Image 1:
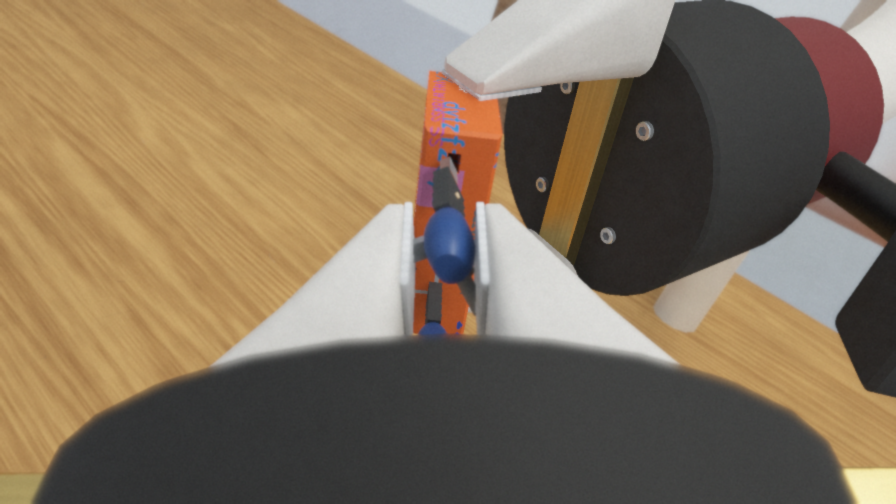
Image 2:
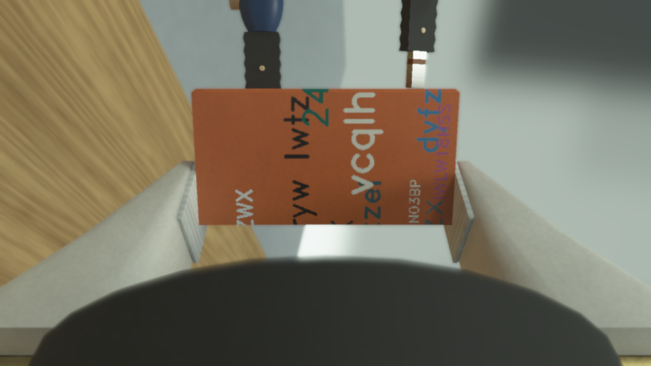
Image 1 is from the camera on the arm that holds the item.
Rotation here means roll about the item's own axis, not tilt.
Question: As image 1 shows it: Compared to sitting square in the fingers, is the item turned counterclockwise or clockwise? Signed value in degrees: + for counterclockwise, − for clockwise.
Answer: 22.9
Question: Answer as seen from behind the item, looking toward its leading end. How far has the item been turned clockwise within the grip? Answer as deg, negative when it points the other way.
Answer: -22.9
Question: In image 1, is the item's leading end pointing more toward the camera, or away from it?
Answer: Away
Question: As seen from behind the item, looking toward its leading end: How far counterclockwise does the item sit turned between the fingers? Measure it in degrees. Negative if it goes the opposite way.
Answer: 22.9
